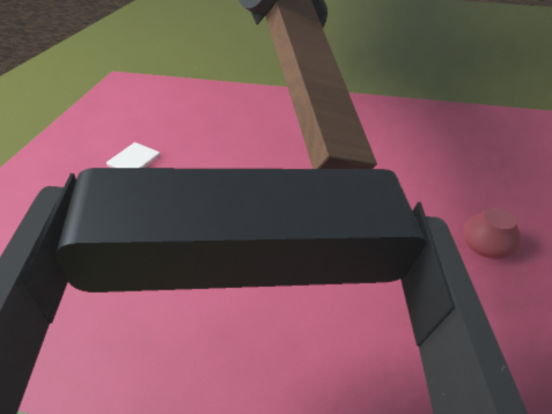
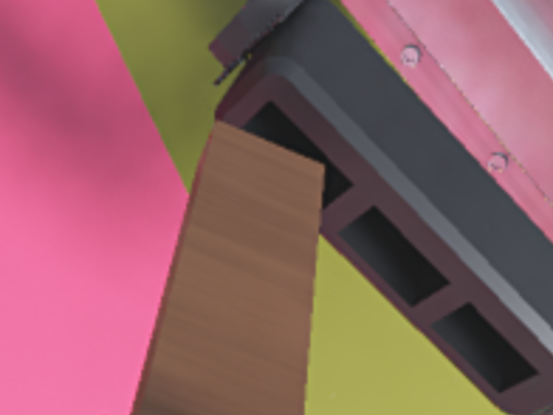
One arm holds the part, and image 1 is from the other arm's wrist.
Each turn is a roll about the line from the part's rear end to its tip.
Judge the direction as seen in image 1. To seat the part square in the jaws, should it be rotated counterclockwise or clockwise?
Clockwise

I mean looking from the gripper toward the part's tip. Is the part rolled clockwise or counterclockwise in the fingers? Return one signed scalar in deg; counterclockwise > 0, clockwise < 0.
-16

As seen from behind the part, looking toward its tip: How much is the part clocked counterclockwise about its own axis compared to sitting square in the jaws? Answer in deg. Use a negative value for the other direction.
-16

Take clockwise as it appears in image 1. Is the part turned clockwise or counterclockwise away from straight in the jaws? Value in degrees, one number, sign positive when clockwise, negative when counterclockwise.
-16
